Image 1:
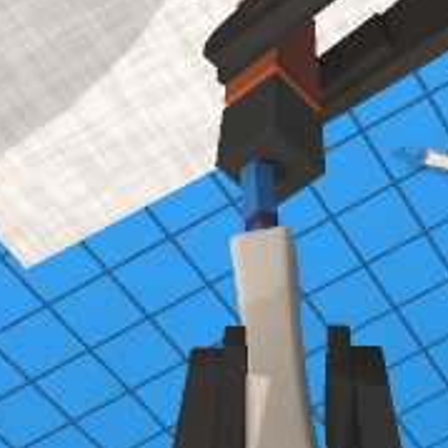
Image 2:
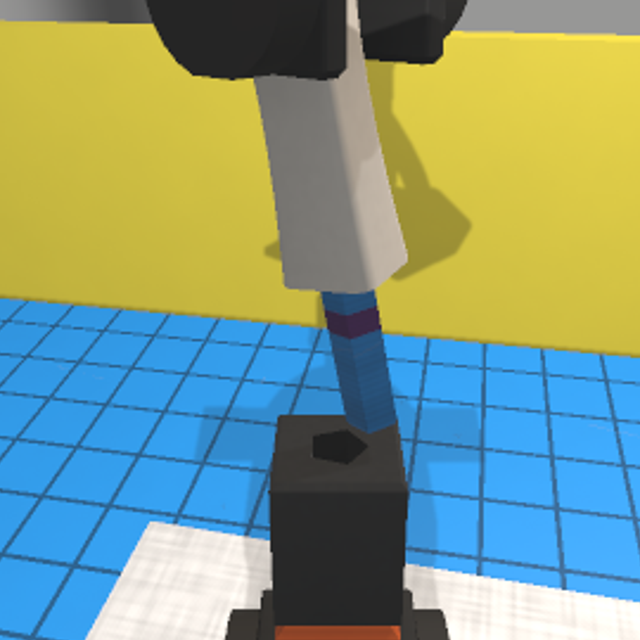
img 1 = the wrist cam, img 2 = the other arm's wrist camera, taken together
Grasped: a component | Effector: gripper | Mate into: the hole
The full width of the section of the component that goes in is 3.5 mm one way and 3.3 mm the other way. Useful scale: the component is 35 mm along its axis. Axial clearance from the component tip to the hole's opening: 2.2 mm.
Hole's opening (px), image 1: (270, 171)
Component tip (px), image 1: (256, 170)
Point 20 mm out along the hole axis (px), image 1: (266, 310)
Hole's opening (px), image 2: (337, 446)
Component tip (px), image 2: (373, 419)
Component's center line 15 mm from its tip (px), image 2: (335, 209)
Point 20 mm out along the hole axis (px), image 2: (339, 161)
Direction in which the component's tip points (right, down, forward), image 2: [0.18, 0.91, 0.37]
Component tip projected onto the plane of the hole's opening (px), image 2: (373, 447)
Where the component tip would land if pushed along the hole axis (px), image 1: (257, 158)
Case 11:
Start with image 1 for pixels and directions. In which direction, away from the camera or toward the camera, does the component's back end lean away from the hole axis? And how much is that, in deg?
8.1° away
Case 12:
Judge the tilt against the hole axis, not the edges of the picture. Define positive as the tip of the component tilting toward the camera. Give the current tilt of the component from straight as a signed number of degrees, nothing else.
8.1
